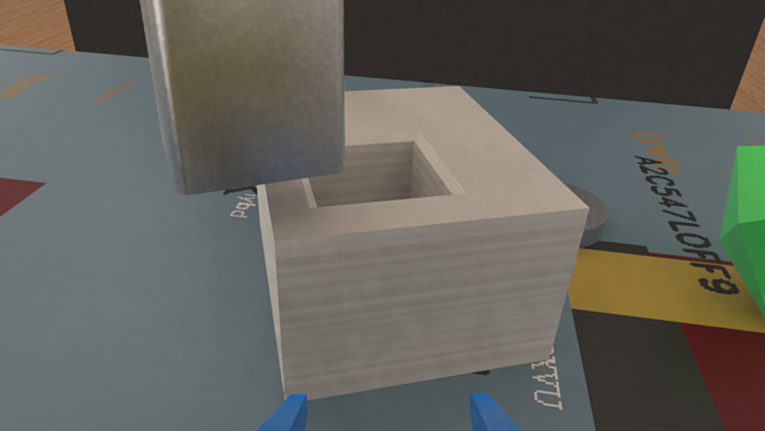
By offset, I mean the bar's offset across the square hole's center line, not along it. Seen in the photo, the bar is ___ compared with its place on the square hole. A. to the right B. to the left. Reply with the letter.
B

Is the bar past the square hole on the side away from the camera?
No

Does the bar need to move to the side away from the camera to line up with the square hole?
Yes

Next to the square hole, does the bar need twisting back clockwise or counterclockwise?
clockwise

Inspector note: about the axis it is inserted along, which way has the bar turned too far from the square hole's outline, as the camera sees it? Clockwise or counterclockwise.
counterclockwise

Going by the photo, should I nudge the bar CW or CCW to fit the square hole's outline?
Nudge it 9° CW.

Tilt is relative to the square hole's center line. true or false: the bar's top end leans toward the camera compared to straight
false
